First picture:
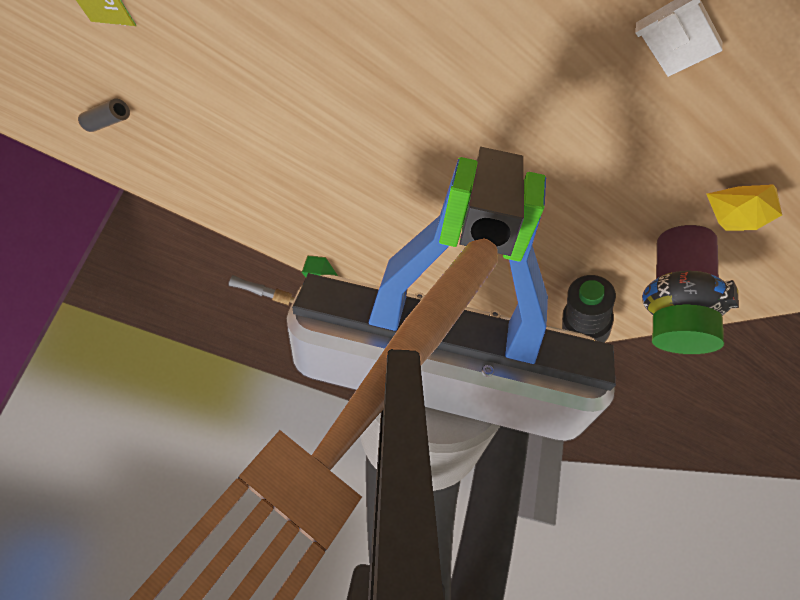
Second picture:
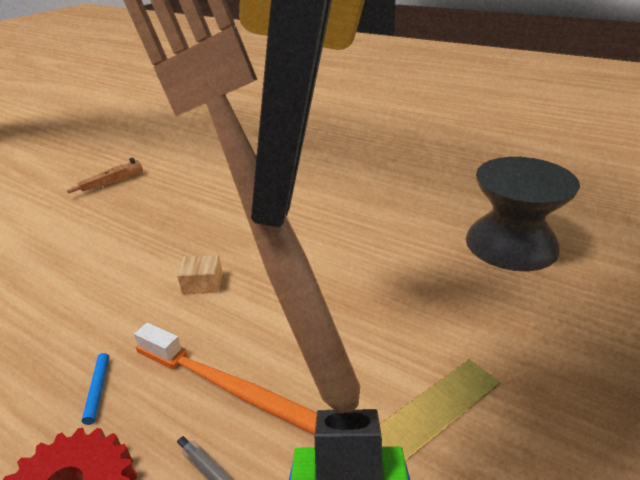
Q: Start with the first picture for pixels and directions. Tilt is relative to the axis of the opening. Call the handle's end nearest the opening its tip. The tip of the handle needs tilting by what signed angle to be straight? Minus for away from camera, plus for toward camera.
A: -5°

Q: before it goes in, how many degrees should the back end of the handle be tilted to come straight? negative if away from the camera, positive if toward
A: +5°

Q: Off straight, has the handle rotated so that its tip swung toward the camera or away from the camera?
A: Toward the camera

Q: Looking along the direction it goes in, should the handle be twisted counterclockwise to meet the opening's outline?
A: Yes.

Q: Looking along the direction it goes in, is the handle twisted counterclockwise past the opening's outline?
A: No.

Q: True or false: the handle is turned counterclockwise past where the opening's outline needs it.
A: False

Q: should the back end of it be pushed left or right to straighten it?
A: right

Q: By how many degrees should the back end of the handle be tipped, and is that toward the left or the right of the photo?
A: 20°, toward the right.

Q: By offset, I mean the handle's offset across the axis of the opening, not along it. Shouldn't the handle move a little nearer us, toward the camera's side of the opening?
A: Yes

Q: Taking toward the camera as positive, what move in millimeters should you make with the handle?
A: 2 mm

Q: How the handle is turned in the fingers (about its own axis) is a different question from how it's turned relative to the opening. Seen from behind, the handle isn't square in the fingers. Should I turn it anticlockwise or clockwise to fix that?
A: anticlockwise

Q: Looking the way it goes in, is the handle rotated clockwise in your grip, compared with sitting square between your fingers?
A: Yes
